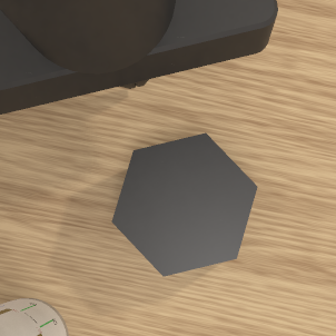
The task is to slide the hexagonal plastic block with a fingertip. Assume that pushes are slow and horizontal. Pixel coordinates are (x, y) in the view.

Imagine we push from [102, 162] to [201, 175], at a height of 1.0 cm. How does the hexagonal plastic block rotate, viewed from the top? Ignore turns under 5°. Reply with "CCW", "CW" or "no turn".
CW
